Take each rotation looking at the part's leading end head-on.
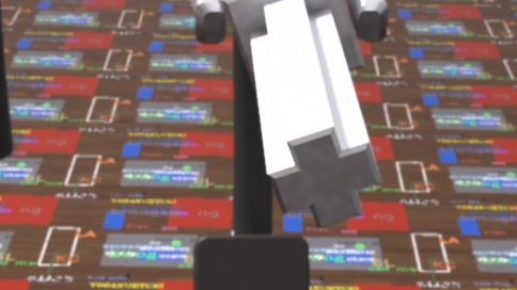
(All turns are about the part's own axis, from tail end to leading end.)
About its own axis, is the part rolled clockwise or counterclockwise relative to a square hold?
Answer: counterclockwise

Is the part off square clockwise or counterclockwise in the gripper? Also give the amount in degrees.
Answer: counterclockwise, 18°
